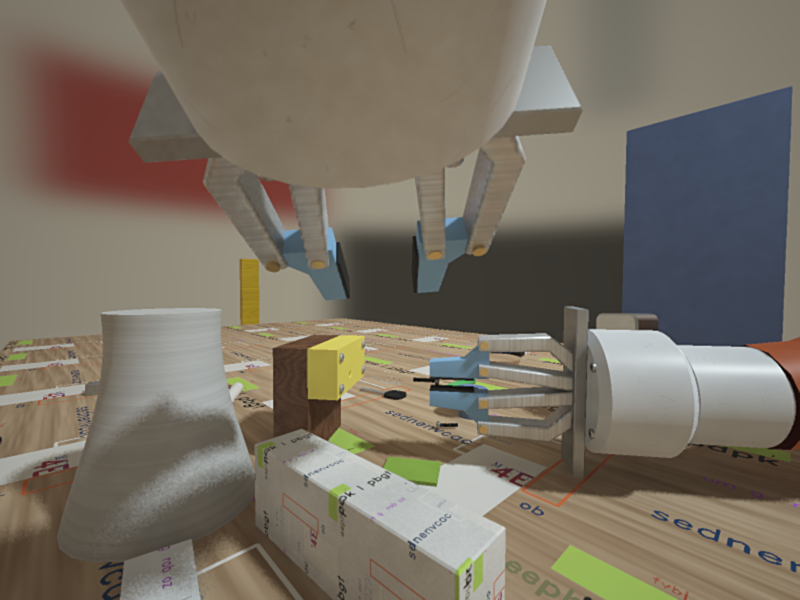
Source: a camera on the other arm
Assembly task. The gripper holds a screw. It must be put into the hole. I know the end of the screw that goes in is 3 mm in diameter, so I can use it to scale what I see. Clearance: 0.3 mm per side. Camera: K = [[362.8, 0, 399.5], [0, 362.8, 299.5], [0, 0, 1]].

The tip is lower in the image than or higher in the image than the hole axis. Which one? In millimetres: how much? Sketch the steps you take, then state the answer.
Tip at (413, 379), hole at (350, 374)
Gap along the axis ≈ 42.3 mm
Pushed straight in, it lands at (347, 376)
Its miss has a component of 2.4 px toward the bottom of the picture
Scale that way ≈ 1.59 px/mm
Offset = 2.4 / 1.59 = 1.5 mm
=> Lower, 1.5 mm
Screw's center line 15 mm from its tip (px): (437, 380)
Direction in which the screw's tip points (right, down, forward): [-0.98, -0.01, 0.19]
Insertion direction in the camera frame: [-0.99, -0.01, 0.16]
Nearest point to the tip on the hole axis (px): (414, 377)
